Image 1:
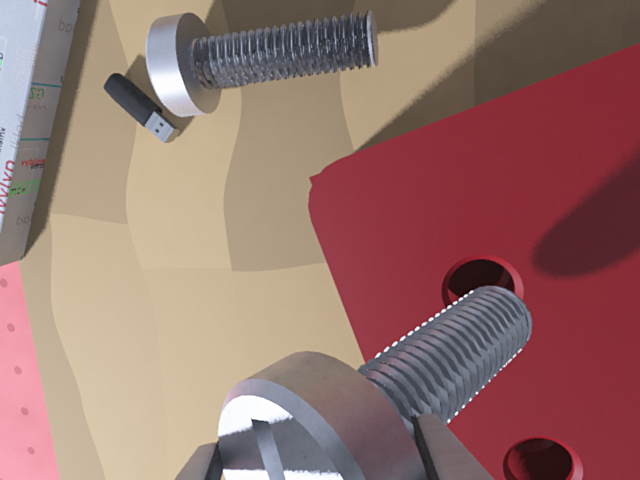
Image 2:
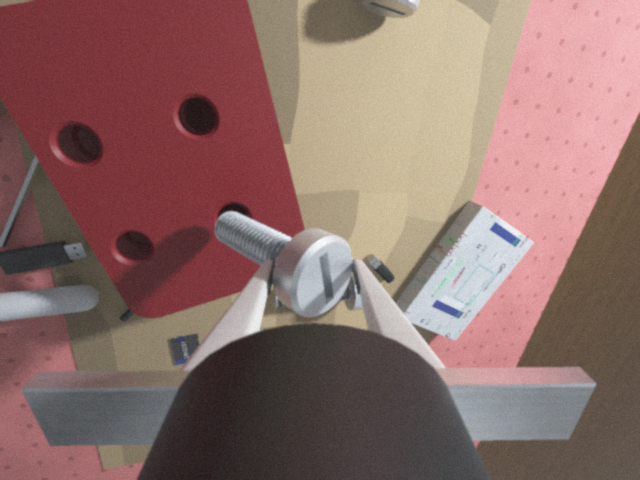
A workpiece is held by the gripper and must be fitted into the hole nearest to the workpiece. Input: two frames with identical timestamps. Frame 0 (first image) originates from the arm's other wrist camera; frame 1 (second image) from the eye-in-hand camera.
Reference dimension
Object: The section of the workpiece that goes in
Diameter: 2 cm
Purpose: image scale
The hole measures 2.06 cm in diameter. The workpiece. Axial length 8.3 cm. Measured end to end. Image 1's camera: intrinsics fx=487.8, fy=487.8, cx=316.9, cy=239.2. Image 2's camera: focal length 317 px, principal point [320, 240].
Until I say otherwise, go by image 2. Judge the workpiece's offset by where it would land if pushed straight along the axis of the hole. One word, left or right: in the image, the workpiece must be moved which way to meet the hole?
right

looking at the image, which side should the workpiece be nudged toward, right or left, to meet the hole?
right

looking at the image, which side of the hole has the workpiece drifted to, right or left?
left

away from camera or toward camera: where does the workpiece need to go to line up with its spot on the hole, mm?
away from camera, 1.7 mm

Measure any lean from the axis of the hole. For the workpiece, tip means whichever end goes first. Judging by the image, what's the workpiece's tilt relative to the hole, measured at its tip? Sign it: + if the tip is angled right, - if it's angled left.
-30°

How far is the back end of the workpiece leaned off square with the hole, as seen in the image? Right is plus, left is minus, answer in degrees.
30°
